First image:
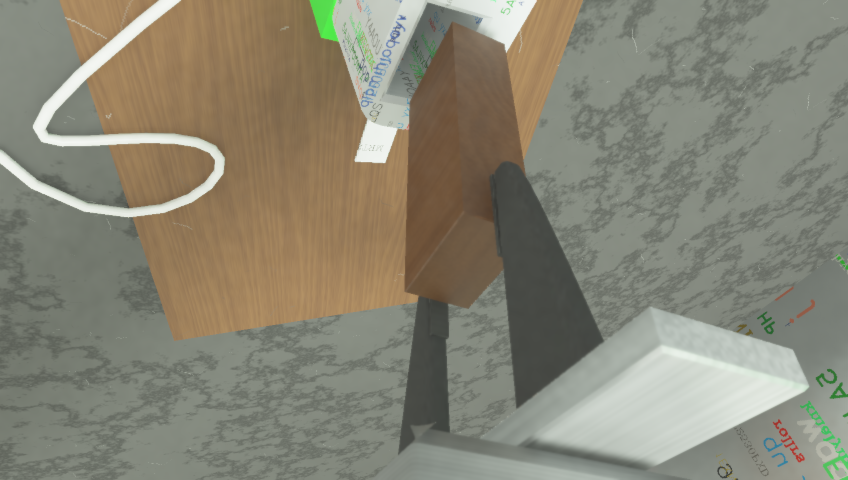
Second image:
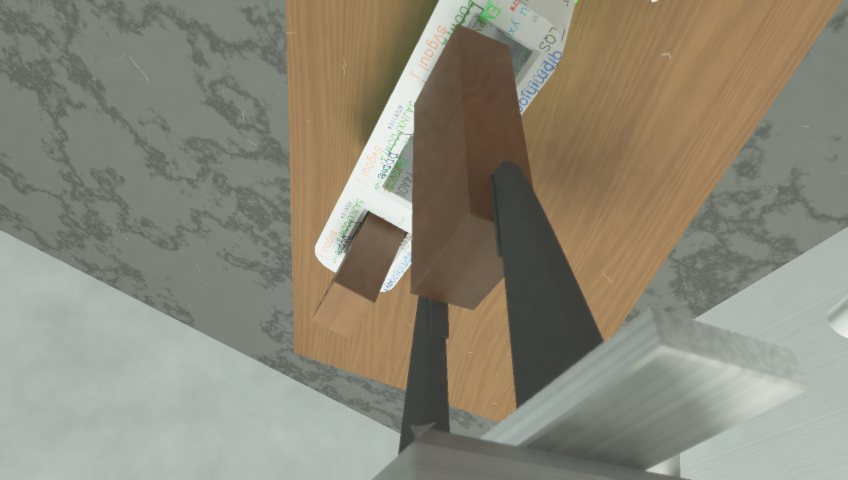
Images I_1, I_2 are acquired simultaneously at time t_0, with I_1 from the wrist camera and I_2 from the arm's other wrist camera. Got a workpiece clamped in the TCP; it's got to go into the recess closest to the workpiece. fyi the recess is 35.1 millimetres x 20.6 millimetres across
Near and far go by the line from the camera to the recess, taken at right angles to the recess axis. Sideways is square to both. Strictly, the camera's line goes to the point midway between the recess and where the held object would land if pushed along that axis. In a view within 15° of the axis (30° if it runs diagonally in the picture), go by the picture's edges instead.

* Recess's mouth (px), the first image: (434, 60)
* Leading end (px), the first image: (455, 73)
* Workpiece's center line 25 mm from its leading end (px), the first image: (457, 120)
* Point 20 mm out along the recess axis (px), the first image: (452, 98)
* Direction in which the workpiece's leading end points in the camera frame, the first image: [0.00, -0.75, 0.66]
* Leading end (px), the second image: (459, 75)
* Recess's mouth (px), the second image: (478, 79)
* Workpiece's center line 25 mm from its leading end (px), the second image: (462, 122)
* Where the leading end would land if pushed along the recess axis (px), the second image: (462, 68)
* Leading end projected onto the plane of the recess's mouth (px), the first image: (450, 65)
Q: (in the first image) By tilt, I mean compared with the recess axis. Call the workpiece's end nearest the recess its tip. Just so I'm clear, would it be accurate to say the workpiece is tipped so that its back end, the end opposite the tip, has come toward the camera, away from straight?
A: Yes
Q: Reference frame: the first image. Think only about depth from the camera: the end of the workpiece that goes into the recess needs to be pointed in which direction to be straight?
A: Toward the camera
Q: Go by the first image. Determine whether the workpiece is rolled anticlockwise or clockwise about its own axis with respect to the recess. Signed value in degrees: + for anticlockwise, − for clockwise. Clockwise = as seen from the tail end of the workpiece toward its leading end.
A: 0
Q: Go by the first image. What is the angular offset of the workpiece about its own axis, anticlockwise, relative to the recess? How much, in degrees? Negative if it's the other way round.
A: 0
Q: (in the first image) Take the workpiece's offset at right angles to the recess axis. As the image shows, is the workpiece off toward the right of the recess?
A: Yes
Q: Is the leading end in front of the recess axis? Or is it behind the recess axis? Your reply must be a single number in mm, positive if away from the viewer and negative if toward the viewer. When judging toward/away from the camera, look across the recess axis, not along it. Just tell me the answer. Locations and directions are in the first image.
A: +5.0
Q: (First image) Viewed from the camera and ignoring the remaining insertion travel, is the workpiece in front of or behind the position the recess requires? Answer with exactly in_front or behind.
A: behind
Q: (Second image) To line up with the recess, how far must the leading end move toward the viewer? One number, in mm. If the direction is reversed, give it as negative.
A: -1.0
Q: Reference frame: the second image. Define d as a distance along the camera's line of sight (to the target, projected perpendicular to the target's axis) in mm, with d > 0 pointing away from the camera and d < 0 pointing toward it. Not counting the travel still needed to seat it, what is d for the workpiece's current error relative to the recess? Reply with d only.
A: -1.0
